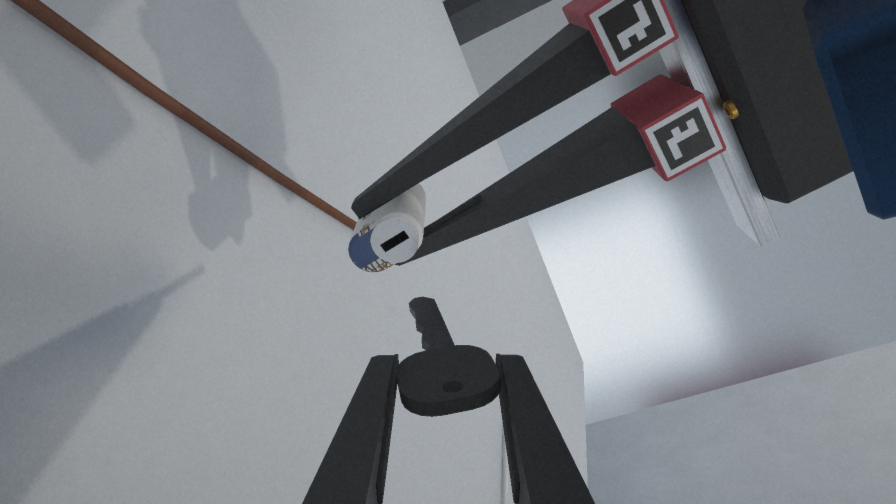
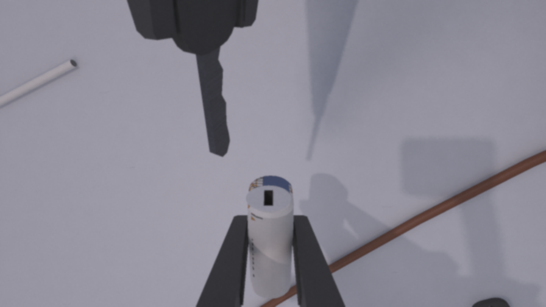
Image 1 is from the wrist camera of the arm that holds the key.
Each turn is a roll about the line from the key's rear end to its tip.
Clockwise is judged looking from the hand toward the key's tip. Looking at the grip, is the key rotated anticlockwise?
yes
